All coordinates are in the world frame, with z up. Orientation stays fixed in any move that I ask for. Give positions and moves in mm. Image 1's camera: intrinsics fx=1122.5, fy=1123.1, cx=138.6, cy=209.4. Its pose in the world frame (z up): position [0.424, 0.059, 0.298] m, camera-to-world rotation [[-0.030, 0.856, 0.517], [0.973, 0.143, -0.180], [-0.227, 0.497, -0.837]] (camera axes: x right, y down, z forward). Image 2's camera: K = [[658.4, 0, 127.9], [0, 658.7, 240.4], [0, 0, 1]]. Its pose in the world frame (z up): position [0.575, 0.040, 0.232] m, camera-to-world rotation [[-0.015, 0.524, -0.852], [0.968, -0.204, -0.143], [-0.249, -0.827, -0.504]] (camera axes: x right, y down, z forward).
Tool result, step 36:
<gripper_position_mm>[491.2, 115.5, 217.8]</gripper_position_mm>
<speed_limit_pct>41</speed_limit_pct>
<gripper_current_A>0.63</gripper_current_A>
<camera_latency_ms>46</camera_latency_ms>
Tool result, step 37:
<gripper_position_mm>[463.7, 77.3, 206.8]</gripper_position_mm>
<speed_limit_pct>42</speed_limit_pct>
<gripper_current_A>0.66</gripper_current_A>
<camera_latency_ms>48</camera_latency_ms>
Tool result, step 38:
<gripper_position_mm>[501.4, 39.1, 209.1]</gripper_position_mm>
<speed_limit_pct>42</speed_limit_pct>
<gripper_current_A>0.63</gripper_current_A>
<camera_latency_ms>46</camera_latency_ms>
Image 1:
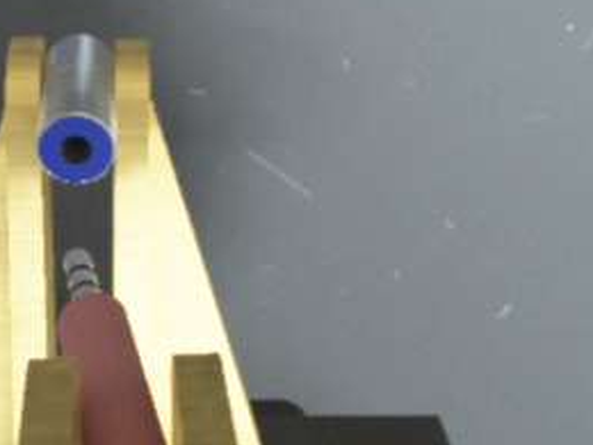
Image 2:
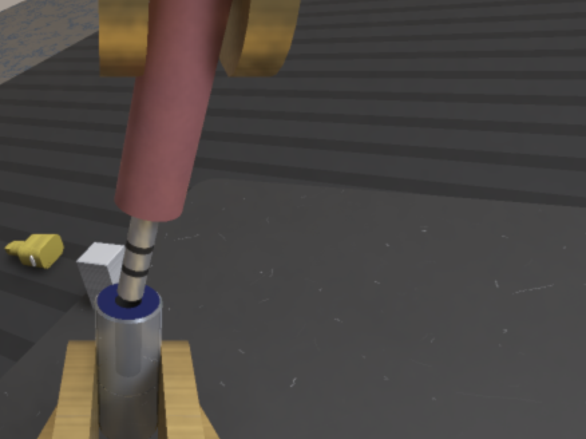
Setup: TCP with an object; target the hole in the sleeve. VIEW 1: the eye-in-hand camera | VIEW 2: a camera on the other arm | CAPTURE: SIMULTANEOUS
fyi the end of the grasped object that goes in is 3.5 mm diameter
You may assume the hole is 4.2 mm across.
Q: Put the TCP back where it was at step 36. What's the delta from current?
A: [-10.2, 76.4, 8.7]
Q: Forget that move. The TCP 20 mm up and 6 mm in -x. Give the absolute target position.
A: [495.4, 39.1, 229.1]
